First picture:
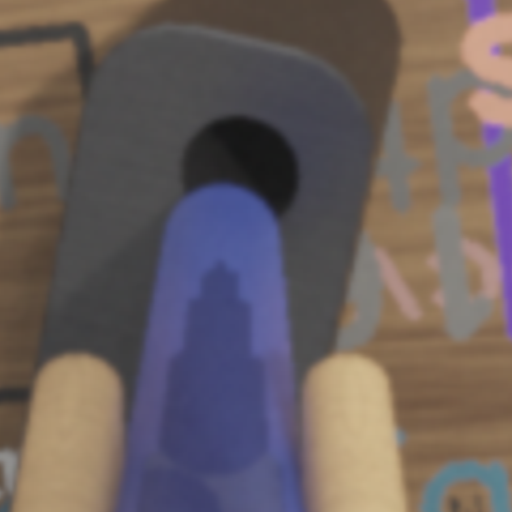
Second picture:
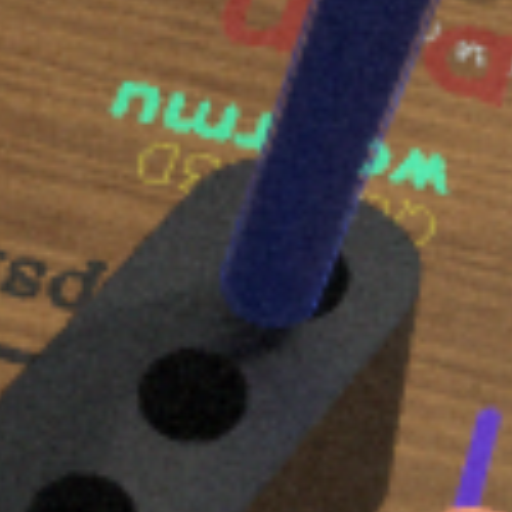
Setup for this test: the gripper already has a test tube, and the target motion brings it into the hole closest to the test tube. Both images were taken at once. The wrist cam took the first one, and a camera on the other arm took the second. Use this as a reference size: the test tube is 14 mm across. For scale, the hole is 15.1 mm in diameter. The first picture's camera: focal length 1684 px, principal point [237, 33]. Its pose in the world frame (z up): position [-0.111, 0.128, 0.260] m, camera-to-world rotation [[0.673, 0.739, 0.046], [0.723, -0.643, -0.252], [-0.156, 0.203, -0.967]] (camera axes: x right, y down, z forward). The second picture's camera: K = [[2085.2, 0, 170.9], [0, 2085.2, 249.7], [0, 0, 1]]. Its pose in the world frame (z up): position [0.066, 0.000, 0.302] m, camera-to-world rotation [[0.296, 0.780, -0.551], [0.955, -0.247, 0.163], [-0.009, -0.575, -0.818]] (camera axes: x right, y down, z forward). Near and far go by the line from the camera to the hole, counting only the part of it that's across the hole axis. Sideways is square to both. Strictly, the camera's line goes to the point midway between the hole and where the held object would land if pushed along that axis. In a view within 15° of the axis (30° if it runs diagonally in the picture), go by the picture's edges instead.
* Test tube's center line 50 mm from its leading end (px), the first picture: [216, 367]
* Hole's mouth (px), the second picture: [296, 276]
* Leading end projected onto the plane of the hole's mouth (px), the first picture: [228, 226]

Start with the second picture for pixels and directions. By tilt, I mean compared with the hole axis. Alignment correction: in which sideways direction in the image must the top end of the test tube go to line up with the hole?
Left
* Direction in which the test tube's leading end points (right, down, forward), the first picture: [0.00, -0.12, 0.99]
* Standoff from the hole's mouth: 5.1 mm

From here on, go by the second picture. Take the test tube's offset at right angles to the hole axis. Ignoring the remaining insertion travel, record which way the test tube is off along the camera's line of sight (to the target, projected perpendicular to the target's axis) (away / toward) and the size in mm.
Toward, 6.0 mm

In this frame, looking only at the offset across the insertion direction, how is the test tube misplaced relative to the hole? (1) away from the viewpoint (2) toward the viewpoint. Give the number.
2
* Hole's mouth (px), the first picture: [239, 173]
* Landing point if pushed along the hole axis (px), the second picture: [266, 309]
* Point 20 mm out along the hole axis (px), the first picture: [212, 223]
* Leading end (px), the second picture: [267, 289]
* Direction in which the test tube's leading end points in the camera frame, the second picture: [-0.17, 0.58, 0.80]
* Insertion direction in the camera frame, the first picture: [0.16, -0.20, 0.97]
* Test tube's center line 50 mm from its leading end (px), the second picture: [355, 51]
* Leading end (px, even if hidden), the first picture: [221, 239]
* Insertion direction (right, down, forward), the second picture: [0.01, 0.57, 0.82]

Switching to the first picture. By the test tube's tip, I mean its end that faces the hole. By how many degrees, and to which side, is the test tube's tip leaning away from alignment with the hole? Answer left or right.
6 degrees, left
